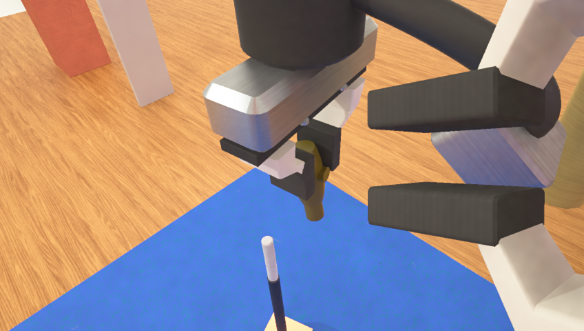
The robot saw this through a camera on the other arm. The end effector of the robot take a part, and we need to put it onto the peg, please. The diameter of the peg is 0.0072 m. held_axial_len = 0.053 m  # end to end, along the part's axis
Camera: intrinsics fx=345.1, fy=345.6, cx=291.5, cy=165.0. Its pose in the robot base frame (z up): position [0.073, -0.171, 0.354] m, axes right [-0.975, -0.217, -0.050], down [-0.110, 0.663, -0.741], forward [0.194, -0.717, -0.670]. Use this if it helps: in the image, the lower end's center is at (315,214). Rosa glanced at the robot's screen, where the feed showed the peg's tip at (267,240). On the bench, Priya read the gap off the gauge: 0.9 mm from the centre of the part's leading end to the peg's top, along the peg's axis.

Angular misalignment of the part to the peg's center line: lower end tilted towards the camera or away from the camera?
Towards
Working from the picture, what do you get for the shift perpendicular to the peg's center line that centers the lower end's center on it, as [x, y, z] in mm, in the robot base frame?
[25.2, 23.5, 0.0]
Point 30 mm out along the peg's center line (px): (261,207)
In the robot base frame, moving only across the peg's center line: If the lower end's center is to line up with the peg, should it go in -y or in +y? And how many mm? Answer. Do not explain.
+y, 23.5 mm
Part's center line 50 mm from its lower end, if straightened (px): (314,154)
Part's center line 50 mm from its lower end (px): (303,151)
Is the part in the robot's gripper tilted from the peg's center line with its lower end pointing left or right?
Right
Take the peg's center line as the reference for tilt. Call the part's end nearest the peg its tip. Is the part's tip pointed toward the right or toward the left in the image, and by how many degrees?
Toward the right, 7°
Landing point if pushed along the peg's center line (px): (315,215)
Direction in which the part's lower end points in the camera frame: [0.17, 0.78, 0.61]
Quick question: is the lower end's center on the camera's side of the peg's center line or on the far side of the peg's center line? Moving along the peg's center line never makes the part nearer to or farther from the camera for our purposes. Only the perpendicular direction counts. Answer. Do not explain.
Far side
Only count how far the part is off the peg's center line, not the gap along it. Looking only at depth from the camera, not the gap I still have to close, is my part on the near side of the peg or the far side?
It's on the far side.
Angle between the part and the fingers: 8°
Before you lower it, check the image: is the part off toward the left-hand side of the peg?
No
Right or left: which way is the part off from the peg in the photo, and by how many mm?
Right, 30.8 mm
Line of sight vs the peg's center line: 36°
